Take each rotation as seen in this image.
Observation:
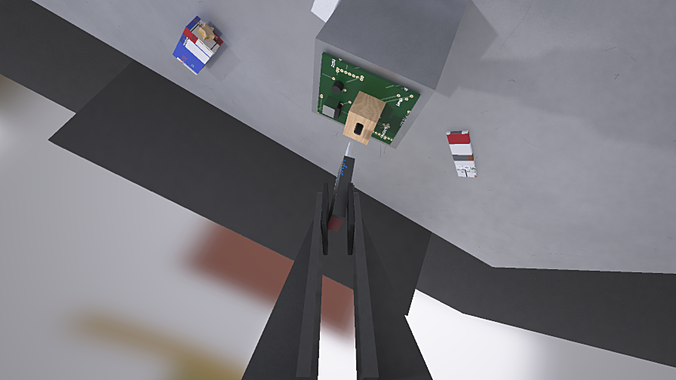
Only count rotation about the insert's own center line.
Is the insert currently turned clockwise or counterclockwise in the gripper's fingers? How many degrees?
Clockwise, 14°
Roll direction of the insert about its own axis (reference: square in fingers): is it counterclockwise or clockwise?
Clockwise
